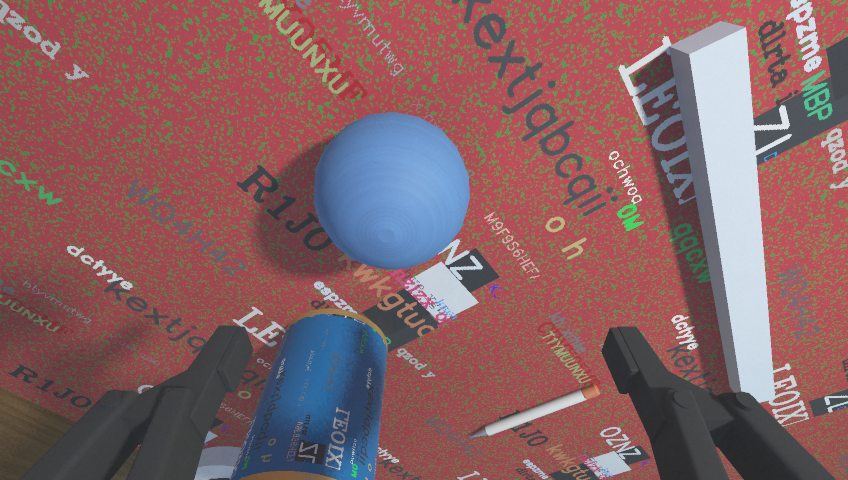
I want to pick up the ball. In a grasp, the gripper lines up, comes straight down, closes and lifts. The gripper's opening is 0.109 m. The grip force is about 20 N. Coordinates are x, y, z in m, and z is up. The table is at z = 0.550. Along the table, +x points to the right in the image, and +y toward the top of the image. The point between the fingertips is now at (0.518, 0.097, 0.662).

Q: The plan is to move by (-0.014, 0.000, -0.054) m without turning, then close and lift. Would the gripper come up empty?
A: Yes.

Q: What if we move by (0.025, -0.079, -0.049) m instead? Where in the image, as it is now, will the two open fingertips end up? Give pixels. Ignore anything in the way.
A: (369, 369) and (581, 369)

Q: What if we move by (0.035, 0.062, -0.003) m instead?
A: (340, 141) and (825, 141)

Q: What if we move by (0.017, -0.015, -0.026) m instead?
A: (329, 311) and (616, 312)

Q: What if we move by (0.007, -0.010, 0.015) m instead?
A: (264, 402) and (639, 403)

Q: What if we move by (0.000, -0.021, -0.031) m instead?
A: (290, 313) and (563, 313)

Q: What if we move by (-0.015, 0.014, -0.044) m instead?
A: (243, 222) and (533, 222)

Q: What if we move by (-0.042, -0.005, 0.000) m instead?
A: (120, 347) and (466, 348)

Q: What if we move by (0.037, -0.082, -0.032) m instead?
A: (389, 402) and (613, 403)
